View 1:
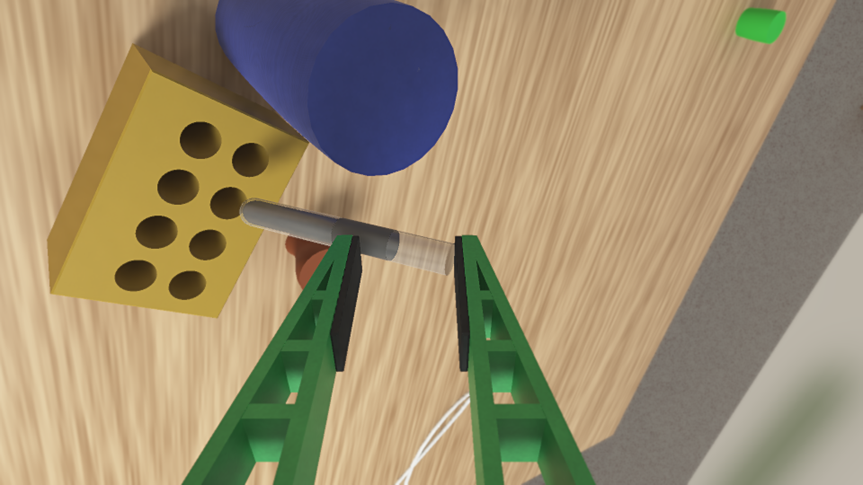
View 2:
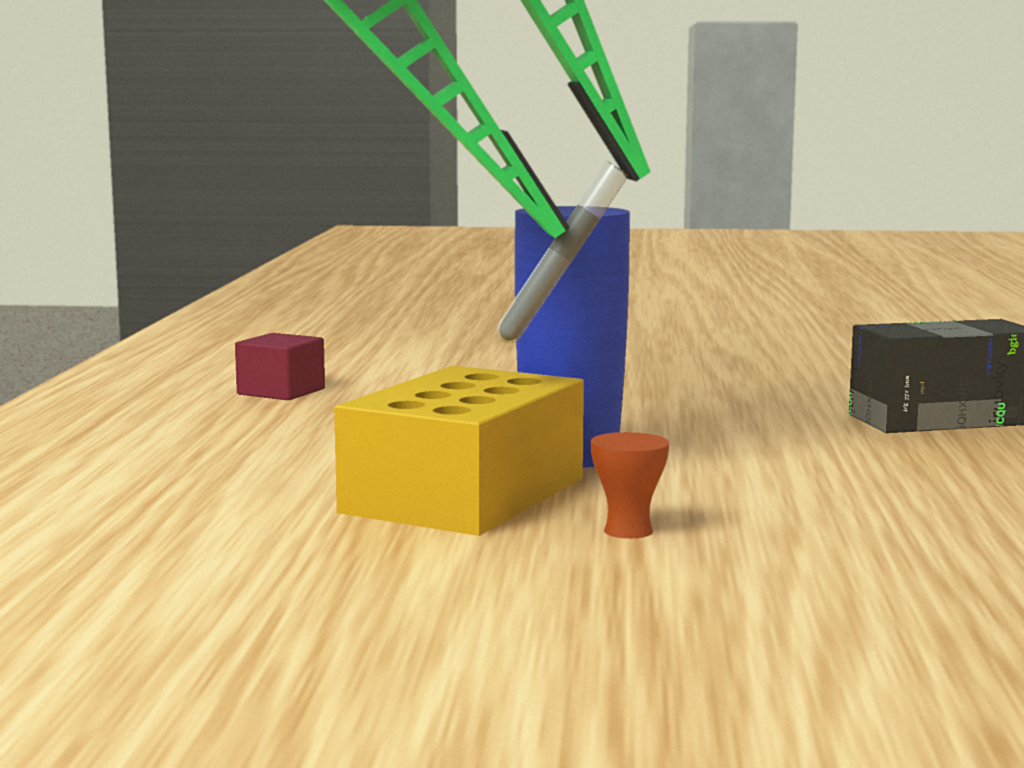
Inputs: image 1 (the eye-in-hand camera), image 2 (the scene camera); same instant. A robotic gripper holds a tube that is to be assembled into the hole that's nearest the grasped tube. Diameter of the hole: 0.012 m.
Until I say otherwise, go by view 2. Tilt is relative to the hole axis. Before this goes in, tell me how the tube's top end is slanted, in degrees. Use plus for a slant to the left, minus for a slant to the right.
-34°

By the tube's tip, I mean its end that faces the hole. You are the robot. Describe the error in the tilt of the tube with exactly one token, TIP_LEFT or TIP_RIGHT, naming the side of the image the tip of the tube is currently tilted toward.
TIP_LEFT

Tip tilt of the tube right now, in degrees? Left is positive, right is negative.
+34°

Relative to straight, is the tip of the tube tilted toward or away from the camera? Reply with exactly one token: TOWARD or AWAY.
TOWARD

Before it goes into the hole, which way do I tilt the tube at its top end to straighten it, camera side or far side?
Camera side

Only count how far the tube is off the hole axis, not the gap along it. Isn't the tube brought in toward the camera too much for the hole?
No

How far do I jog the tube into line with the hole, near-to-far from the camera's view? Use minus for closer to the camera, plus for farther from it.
-5.2 mm

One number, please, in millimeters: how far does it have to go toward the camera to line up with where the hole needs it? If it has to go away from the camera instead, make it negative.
+5.2 mm
